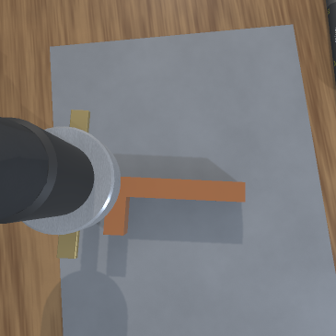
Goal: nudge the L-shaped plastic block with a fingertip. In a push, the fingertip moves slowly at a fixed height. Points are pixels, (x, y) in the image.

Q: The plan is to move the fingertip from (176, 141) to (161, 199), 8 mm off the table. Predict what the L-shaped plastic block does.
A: It slides along with almost no turn.
